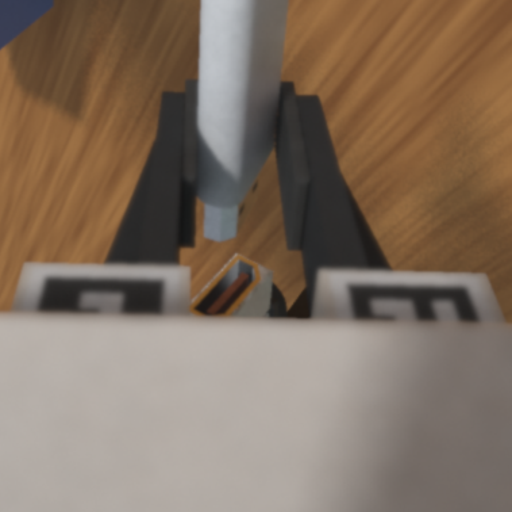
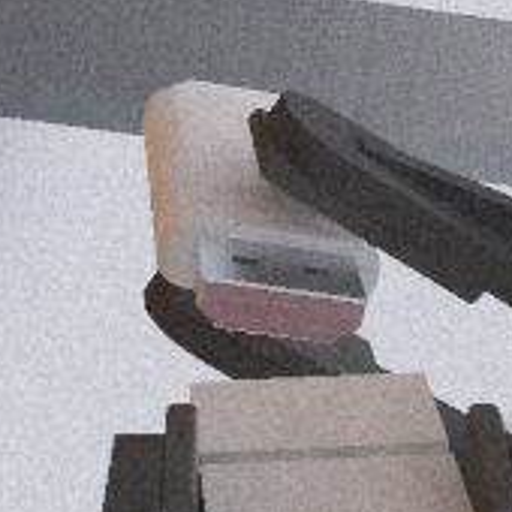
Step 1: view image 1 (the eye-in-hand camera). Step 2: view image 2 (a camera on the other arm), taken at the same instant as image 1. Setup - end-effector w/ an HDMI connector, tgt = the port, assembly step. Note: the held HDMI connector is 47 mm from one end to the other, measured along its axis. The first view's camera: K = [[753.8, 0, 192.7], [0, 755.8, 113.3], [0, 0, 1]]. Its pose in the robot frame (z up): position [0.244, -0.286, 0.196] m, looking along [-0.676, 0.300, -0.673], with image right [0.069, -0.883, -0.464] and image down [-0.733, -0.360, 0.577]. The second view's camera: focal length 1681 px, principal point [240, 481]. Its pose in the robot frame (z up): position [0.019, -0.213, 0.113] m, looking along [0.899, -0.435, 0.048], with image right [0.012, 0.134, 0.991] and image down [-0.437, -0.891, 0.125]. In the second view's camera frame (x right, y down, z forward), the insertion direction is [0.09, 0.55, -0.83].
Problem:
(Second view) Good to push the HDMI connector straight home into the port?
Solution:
No. Turn the HDMI connector 12° clockwise, as seen from its back end. Then slide it straight in.
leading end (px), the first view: [233, 214]
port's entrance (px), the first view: [228, 289]
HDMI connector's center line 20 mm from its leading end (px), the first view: [240, 110]
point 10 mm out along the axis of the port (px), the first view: [231, 246]
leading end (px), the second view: [280, 313]
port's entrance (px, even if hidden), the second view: [306, 419]
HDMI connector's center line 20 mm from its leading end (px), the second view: [258, 213]
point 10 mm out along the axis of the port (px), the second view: [291, 354]
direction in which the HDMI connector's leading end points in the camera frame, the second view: [0.09, 0.55, -0.83]
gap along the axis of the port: 16.9 mm
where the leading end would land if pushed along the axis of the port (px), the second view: [304, 420]
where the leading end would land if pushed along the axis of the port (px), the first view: [229, 289]
